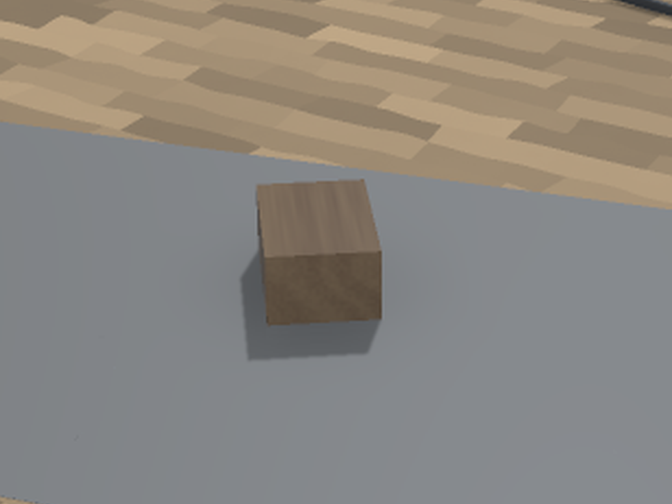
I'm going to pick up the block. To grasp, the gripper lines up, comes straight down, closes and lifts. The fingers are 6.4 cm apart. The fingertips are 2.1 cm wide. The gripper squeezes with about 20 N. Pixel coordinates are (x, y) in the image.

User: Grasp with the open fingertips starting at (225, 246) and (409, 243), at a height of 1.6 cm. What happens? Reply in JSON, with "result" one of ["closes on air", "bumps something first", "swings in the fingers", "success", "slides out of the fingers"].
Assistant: {"result": "success"}
